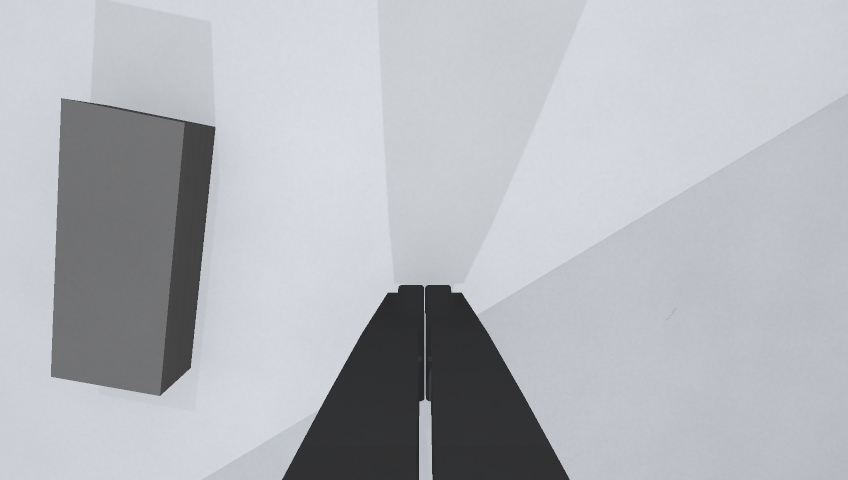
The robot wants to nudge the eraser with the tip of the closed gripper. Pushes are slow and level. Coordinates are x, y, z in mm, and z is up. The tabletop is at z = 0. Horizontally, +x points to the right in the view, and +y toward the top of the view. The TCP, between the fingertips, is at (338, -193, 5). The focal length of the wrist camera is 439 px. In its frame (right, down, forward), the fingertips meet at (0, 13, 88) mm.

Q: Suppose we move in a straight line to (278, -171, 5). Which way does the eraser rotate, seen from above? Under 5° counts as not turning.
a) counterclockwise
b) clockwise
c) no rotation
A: a

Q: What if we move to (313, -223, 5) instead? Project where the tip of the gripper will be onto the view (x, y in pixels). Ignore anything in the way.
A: (306, 438)
